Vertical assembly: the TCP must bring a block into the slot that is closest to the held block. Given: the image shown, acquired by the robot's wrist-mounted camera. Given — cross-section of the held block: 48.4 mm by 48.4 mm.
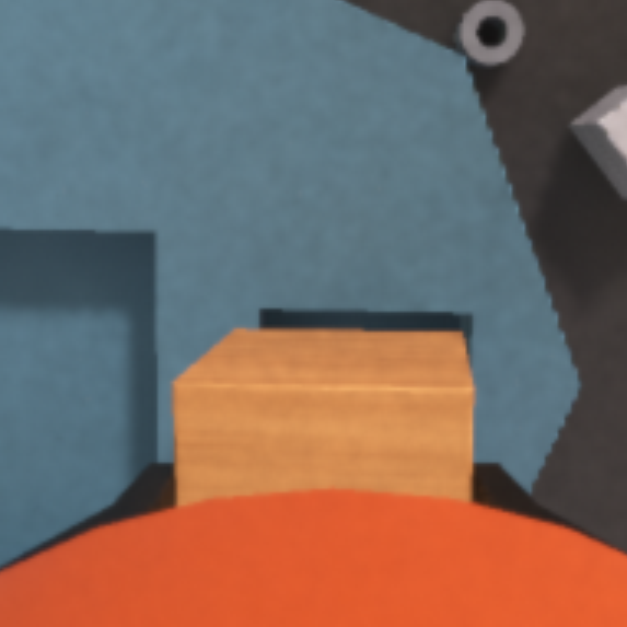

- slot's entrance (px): [363, 415]
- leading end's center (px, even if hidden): [347, 440]
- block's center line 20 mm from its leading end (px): [340, 464]
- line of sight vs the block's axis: 14°
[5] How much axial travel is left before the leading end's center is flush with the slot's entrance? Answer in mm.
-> Unclear from nearly end-on: roughly 20 to 48 mm. A side view would help.
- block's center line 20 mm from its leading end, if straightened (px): [349, 466]
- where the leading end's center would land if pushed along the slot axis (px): [345, 414]
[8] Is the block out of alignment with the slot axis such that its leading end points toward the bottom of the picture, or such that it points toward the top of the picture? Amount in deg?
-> 1° down
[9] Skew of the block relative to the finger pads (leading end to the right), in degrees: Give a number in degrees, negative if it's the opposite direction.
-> +5
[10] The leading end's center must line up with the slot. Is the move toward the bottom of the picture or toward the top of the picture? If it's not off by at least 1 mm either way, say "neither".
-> neither
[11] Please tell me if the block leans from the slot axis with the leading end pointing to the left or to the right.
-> right
